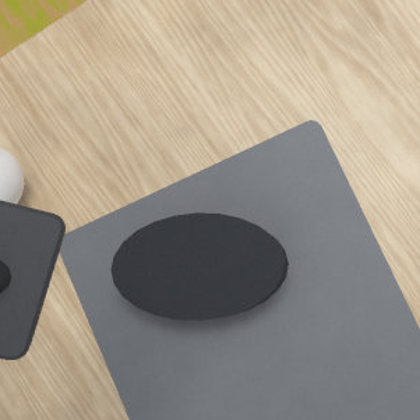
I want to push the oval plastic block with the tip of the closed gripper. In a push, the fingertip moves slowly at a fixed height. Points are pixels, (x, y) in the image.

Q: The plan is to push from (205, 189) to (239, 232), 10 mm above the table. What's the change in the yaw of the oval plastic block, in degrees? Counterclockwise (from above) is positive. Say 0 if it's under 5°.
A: -22
